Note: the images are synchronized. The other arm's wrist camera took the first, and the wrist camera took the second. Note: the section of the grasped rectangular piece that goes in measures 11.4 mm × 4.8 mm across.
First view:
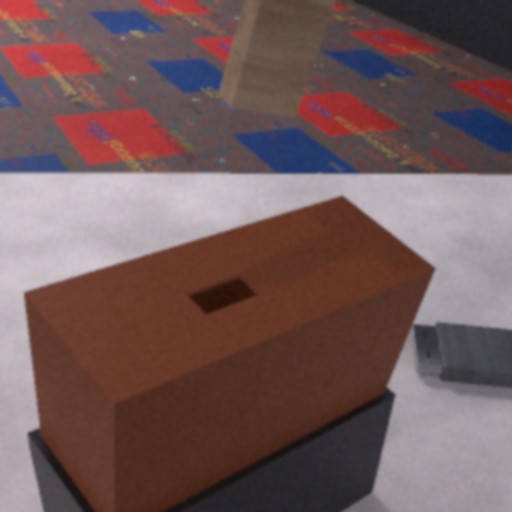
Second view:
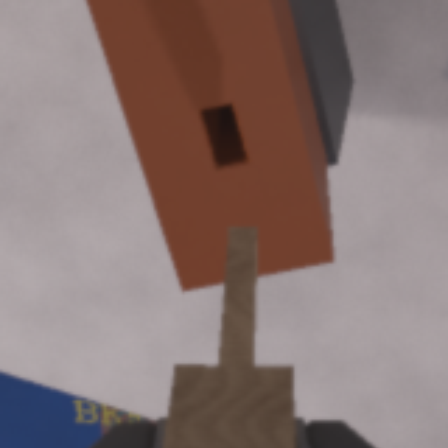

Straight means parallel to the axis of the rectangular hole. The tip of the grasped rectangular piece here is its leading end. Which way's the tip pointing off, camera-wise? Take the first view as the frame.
Toward the camera.

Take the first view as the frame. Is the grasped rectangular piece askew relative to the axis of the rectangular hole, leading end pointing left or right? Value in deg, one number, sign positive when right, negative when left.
-9

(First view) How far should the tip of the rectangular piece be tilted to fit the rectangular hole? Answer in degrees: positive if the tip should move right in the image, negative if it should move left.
+9°

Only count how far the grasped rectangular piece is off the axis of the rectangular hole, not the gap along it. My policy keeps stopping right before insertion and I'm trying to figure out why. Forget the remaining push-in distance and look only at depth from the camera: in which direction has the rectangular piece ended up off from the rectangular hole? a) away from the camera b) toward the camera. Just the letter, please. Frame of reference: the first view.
b

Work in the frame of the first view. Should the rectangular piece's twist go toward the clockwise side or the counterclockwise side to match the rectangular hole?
counterclockwise
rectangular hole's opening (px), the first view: (223, 293)
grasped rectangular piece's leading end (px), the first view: (257, 105)
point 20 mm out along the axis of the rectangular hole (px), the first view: (236, 206)
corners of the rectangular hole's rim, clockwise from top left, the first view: (188, 294), (239, 276), (258, 293), (206, 312)
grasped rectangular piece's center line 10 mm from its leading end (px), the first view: (278, 38)
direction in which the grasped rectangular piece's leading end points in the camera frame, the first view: [-0.33, 0.70, 0.63]
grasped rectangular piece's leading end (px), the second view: (243, 258)
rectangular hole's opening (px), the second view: (224, 137)
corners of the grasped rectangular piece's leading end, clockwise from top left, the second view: (228, 227), (257, 227), (256, 289), (229, 288)
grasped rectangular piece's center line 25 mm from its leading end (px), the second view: (239, 323)
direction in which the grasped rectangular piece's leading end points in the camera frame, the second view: [0.02, -0.43, 0.90]
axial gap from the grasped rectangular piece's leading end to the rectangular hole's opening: 41 mm
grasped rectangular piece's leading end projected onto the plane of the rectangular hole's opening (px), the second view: (244, 140)
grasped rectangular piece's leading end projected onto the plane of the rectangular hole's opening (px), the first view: (227, 306)
